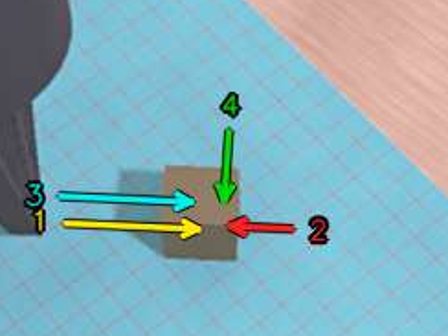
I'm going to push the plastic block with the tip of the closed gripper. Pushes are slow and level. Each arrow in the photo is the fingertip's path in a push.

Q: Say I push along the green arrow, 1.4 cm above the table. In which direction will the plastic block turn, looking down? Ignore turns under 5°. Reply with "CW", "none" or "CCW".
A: CW
